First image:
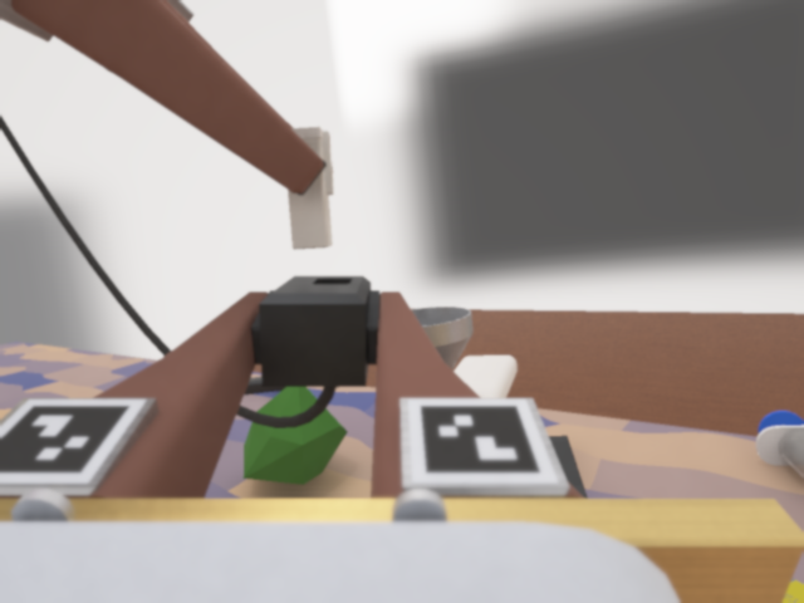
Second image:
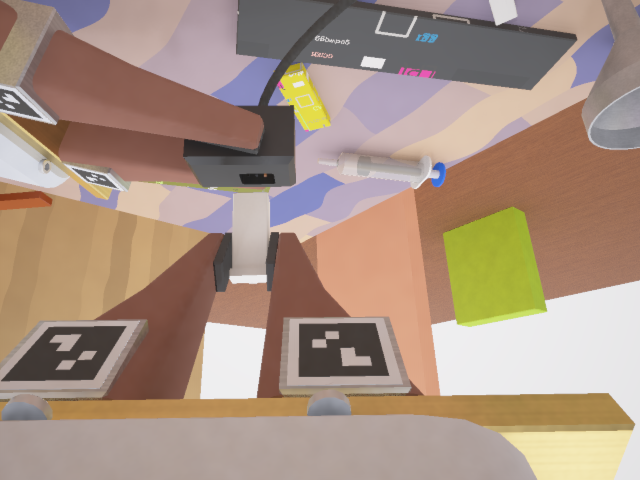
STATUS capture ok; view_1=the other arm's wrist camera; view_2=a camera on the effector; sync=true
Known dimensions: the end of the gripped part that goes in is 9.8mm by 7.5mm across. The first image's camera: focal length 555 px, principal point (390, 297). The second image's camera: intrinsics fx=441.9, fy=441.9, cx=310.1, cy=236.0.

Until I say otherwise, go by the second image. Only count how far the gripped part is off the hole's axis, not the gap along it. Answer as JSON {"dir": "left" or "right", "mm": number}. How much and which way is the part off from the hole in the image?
{"dir": "left", "mm": 1.5}
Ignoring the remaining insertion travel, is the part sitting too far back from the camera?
No.
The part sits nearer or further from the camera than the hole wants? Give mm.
Nearer, 3.8 mm.
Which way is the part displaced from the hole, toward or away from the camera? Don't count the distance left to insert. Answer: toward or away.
toward
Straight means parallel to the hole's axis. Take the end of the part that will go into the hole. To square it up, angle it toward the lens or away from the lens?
Toward the lens
